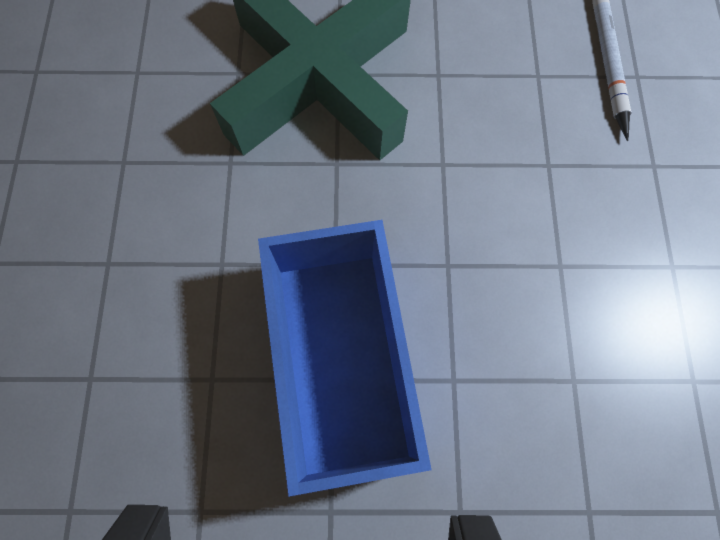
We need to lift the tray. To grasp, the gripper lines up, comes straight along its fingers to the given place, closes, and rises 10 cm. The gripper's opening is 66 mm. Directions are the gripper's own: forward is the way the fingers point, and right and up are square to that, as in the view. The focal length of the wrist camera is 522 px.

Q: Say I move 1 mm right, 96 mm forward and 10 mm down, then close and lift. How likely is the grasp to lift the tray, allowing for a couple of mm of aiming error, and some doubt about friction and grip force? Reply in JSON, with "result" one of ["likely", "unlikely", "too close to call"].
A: {"result": "too close to call"}

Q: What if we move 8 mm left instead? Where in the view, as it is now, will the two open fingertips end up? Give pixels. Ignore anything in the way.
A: (139, 529) and (415, 538)

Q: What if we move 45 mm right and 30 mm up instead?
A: (363, 428) and (662, 437)

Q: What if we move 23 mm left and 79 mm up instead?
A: (19, 198) and (363, 209)

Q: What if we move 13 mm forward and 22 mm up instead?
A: (182, 419) and (447, 428)
